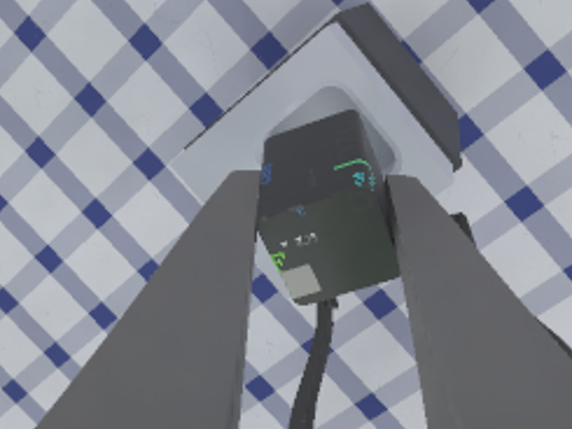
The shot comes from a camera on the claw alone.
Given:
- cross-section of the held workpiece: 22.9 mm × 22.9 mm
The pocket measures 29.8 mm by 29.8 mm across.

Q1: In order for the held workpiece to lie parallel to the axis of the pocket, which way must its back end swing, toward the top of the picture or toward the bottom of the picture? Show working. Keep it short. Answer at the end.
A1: Leading end at (325, 164)
30 mm back along its center line: (330, 240)
If it were straight, that would be at (298, 206)
The difference has a component of 33.5 px toward the bottom of the picture
At about 4.89 px/mm, that's 33.5 / 4.89 = 6.9 mm
Its back end leans asin(6.9 / 30) = 13° that way, so its leading end points toward the top of the picture
=> Up
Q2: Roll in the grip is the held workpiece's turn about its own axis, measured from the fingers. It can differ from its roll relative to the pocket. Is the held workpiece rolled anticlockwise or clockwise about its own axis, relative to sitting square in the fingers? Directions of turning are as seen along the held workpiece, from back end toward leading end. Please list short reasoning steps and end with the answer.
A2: Across its leading end, its midline runs from (280, 179) to (372, 148)
Square in the fingers, that would run from (276, 162) to (374, 165)
So it's rolled about 23° anticlockwise
=> Anticlockwise
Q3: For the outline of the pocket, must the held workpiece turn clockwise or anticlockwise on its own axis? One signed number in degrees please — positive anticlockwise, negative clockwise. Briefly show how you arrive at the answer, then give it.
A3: Across its leading end, its midline runs from (280, 179) to (372, 148)
Matched to the pocket, that would run from (289, 192) to (363, 134)
So it's rolled about 21° clockwise
=> 21
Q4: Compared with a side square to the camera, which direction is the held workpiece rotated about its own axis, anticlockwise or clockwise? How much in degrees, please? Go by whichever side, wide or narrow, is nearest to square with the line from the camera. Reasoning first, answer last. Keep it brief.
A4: Across its leading end, its midline runs from (280, 179) to (372, 148)
Square to the camera, that would run from (276, 167) to (375, 161)
So it's rolled about 17° anticlockwise
=> Anticlockwise, 17 deg
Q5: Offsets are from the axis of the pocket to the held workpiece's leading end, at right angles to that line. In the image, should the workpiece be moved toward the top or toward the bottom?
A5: Bottom
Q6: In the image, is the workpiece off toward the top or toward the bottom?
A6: Top
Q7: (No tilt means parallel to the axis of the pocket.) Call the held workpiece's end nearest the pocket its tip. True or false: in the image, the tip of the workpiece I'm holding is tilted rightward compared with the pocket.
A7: False
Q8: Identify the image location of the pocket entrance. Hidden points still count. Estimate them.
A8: (326, 155)
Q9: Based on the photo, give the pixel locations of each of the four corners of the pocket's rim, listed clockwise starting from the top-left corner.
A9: (251, 146), (332, 78), (403, 165), (319, 226)
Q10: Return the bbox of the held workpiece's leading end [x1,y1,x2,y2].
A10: [261, 105, 387, 217]
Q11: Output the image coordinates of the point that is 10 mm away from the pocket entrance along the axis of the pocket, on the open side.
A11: (319, 165)
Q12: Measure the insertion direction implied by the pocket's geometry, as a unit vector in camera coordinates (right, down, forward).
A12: [0.20, -0.29, 0.93]
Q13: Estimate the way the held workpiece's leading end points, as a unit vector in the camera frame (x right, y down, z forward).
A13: [-0.01, -0.51, 0.86]
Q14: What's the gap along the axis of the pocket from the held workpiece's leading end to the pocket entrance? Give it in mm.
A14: 26.0 mm
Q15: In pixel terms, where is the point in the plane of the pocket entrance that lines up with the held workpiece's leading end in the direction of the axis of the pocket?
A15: (342, 138)
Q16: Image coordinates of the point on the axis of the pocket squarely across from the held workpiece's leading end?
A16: (307, 183)
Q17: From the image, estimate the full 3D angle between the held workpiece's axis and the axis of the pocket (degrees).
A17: 18 deg
